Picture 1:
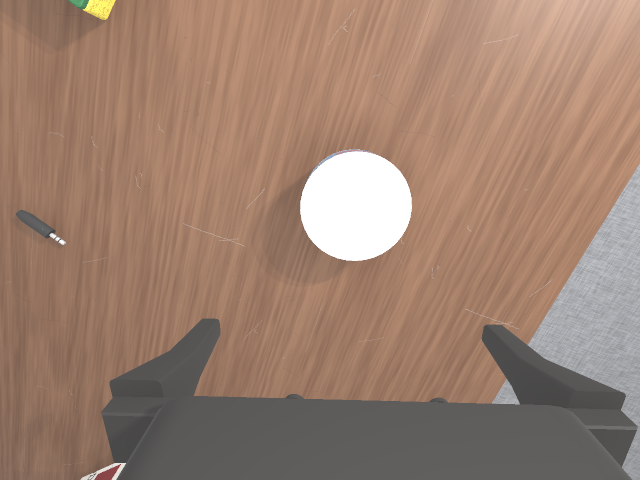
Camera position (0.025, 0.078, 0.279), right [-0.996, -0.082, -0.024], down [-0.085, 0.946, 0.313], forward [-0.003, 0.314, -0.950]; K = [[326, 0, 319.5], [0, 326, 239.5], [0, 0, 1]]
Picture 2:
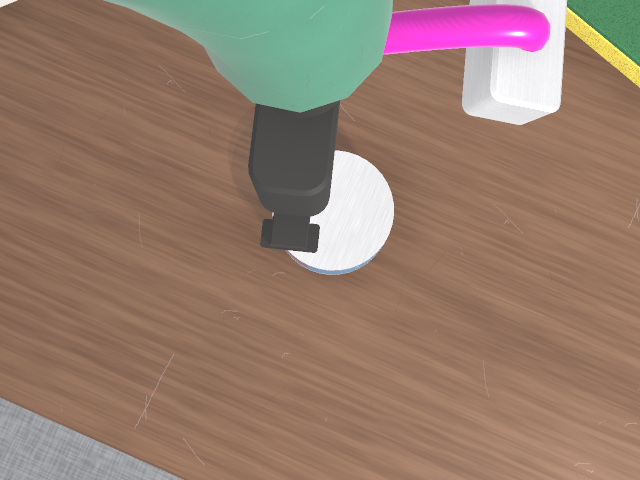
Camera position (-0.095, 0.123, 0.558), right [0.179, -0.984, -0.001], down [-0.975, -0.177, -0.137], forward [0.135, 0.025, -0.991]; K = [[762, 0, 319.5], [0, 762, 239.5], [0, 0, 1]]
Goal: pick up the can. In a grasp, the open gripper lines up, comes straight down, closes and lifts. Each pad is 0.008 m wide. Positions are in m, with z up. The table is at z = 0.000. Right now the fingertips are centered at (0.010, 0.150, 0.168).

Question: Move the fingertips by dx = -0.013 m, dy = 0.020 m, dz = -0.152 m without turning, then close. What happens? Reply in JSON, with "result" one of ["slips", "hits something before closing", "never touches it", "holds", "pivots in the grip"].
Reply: {"result": "slips"}

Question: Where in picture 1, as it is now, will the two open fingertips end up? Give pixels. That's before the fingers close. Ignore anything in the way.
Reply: (291, 247) and (412, 249)

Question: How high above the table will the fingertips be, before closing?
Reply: 0.017 m

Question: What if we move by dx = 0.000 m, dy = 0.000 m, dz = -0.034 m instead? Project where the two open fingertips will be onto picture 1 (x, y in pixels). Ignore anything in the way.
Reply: (241, 287) and (451, 291)

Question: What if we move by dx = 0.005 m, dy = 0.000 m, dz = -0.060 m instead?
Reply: (244, 266) and (425, 269)

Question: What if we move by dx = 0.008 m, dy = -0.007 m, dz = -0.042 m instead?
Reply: (230, 266) and (433, 270)

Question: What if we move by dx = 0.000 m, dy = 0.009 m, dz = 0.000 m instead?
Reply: (220, 346) and (477, 351)

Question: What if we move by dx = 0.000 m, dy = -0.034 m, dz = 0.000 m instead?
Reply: (218, 246) and (505, 251)

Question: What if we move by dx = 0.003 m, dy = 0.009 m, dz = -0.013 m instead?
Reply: (222, 326) and (457, 331)
